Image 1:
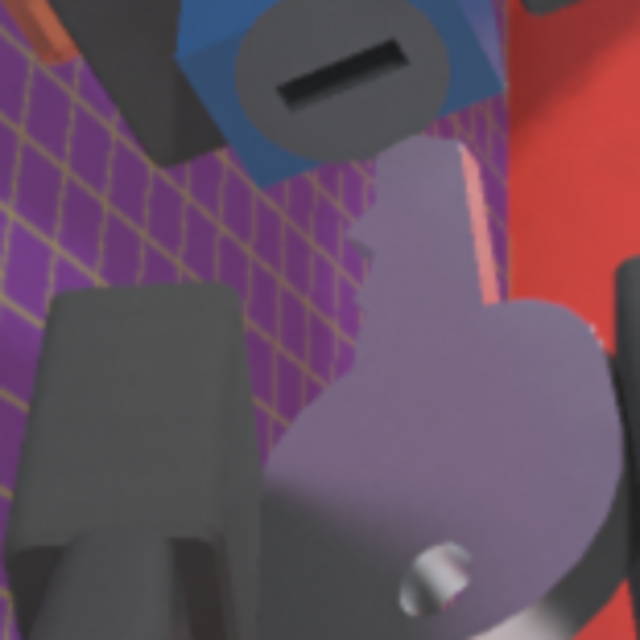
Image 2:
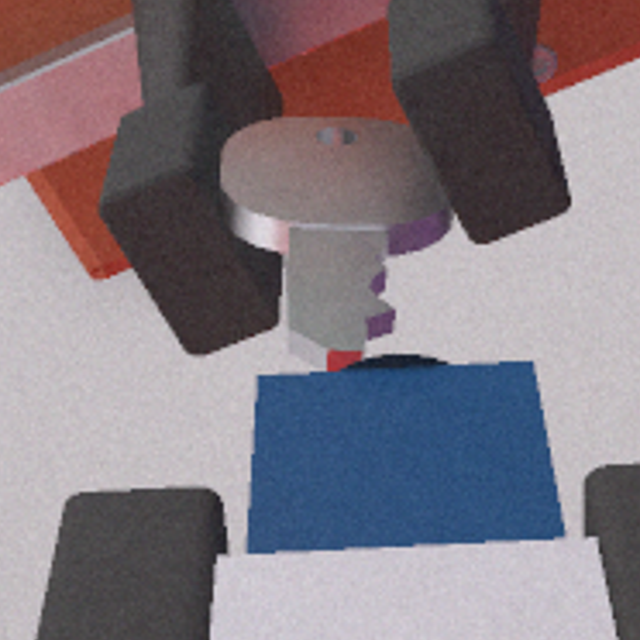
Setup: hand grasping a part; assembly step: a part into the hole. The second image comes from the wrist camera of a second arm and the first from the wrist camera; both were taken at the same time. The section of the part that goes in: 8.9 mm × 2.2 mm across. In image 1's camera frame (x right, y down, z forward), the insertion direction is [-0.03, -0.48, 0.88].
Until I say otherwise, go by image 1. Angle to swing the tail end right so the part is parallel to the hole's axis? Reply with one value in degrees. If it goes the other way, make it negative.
-1

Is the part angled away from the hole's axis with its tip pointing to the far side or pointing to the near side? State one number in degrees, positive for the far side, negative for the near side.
0

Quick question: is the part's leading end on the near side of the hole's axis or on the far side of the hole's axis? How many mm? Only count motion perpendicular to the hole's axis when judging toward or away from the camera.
0.8 mm to the near side

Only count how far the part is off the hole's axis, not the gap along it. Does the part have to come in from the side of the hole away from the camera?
No

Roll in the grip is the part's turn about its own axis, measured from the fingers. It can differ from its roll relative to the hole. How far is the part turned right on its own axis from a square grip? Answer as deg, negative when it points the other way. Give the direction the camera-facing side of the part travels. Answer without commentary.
-28

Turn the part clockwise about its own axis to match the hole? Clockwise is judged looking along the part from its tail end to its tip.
Yes

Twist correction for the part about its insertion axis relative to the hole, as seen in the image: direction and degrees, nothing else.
clockwise 6°
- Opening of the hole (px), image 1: (342, 75)
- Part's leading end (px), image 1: (404, 156)
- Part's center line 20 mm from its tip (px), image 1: (427, 368)
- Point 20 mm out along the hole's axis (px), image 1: (347, 257)
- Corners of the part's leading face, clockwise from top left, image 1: (377, 153), (413, 135), (431, 158), (395, 177)
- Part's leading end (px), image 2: (344, 362)
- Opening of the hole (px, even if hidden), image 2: (399, 439)
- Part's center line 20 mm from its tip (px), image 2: (339, 234)
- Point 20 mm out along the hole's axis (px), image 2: (390, 289)
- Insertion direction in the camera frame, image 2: [-0.01, 0.48, -0.87]
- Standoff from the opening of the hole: 11.1 mm
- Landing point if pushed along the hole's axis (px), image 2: (345, 450)
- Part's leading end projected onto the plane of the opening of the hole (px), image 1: (397, 62)

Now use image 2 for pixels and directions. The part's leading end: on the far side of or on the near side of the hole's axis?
Far side

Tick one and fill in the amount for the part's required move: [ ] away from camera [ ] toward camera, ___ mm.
Toward camera, 0.8 mm

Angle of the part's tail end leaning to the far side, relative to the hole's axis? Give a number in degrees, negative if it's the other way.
1

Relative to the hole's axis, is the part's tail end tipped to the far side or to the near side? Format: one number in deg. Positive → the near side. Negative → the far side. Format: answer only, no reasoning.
-1
